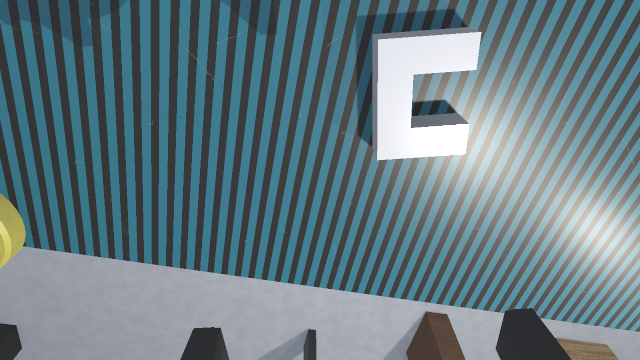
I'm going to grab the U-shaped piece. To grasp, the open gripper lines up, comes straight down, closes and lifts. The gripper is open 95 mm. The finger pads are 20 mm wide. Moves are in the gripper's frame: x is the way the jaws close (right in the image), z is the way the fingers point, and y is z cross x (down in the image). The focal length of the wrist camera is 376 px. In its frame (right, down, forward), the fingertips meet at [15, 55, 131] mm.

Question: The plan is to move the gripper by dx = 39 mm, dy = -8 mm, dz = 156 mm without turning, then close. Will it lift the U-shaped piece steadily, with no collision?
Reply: No
